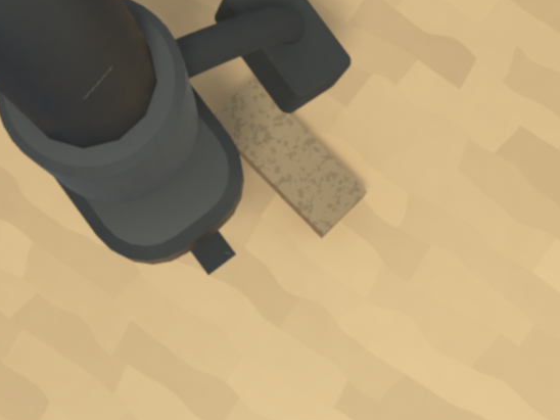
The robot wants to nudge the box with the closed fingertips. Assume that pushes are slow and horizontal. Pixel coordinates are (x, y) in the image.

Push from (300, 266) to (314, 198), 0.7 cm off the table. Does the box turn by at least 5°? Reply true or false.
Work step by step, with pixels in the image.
In the image, it goes mostly up.
The center of mass is at (287, 158).
The push's line passes right of the center of mass.
Pushing up, right of the center of mass, turns it counterclockwise.
Answer: true
